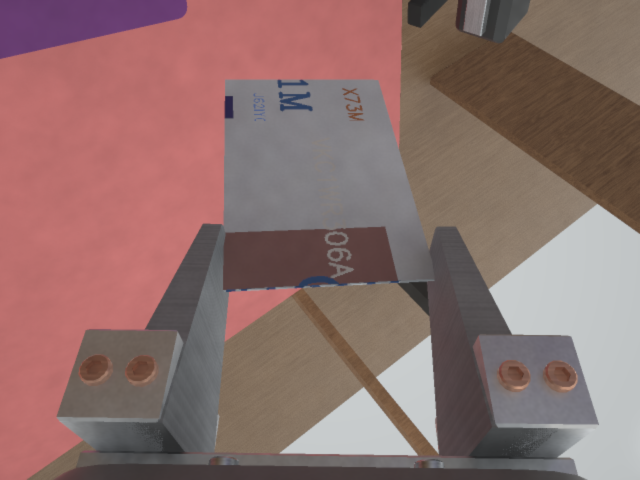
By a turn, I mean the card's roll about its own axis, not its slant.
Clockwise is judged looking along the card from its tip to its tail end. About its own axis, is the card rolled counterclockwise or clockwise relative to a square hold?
Counterclockwise
